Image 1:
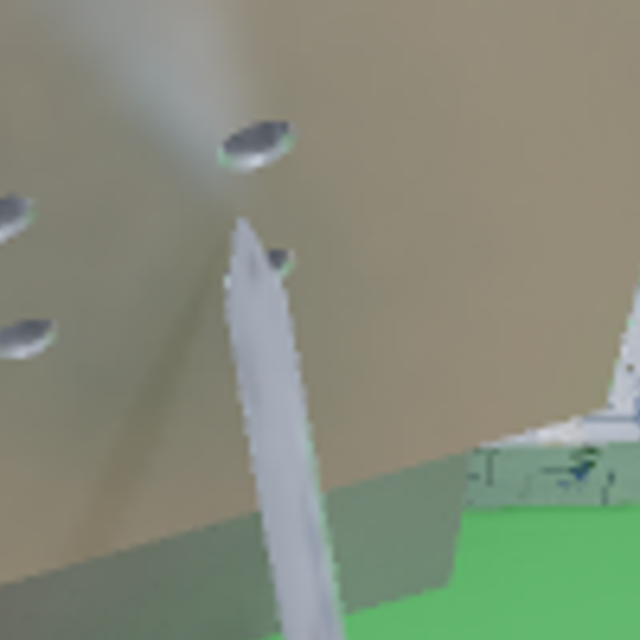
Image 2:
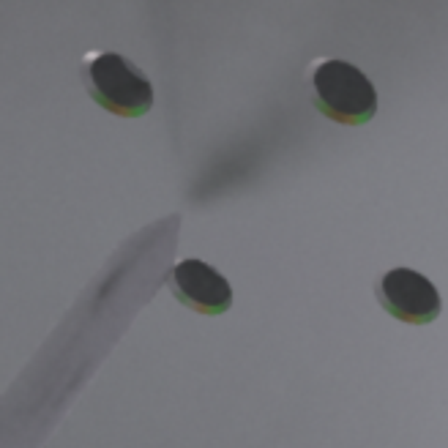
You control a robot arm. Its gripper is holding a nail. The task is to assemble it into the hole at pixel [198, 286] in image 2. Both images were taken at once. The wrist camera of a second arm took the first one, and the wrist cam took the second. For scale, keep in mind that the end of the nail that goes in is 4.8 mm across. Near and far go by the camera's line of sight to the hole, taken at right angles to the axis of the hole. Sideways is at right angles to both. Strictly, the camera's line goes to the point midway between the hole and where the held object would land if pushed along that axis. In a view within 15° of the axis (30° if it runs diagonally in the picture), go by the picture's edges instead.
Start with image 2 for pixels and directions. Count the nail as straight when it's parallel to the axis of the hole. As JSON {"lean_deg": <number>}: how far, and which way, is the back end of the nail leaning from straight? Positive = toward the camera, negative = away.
{"lean_deg": 5.8}
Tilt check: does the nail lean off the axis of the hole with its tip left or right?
Left
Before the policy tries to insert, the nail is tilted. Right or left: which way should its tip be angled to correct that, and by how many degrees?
Right, 4.8 degrees
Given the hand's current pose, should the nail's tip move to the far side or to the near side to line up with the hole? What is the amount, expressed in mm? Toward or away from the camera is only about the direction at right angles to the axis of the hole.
Far side, 6.7 mm
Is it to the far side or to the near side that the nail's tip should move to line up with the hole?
Far side
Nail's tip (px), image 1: (241, 218)
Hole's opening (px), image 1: (257, 145)
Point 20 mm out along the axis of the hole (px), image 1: (334, 375)
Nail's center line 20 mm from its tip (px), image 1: (281, 449)
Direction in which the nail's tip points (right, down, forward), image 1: [-0.15, -0.95, 0.27]
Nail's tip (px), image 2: (178, 214)
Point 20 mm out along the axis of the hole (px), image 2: (81, 410)
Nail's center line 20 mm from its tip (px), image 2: (84, 337)
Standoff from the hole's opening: 1.2 mm
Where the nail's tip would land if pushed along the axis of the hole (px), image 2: (184, 208)
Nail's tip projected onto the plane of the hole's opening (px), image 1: (236, 206)
